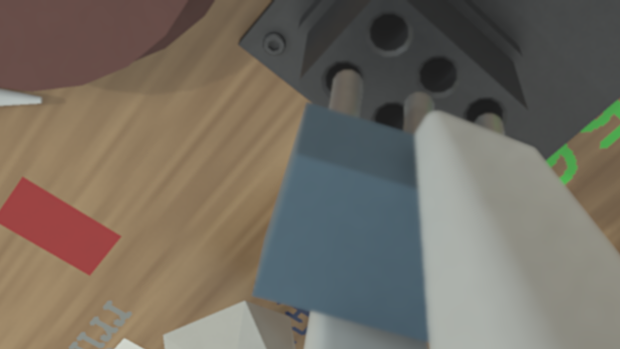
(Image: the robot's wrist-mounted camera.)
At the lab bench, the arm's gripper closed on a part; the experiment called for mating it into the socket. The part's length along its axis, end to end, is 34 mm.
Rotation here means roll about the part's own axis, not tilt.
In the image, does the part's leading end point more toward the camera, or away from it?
Away

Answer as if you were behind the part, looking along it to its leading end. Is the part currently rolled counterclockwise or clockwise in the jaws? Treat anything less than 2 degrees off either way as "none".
Counterclockwise

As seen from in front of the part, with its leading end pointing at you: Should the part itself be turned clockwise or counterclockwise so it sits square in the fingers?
Counterclockwise
